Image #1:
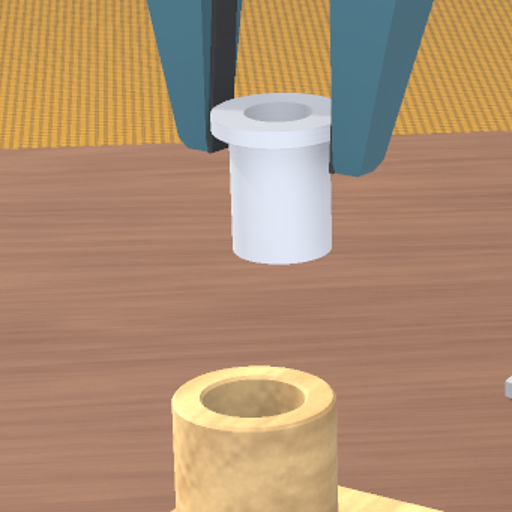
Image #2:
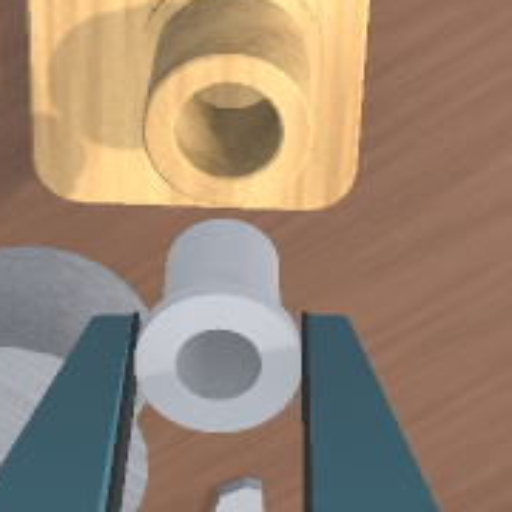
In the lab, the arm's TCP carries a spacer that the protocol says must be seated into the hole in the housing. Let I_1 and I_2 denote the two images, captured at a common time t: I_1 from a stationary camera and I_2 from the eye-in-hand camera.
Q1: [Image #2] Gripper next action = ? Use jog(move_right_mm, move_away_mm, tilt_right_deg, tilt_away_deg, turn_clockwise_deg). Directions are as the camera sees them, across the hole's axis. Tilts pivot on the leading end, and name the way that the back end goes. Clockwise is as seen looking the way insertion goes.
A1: jog(-0.4, -7.3, -1, 0, 0)
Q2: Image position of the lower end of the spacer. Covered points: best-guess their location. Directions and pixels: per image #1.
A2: (282, 247)
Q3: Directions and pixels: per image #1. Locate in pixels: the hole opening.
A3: (254, 396)
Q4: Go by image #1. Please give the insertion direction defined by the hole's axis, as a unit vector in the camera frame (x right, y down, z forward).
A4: [0.01, 0.93, 0.36]
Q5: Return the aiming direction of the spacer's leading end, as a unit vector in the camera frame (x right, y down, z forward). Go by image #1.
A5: [0.02, 0.94, 0.35]
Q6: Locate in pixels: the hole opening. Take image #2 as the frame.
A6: (227, 133)
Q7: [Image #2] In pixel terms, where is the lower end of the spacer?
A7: (222, 266)
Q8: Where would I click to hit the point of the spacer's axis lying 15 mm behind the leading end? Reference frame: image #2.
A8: (219, 353)
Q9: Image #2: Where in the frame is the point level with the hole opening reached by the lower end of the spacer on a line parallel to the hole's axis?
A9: (227, 188)
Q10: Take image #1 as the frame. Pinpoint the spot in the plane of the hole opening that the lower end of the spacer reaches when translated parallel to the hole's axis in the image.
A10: (285, 375)
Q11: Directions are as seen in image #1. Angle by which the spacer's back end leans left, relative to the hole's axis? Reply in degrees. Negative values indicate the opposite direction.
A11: 0
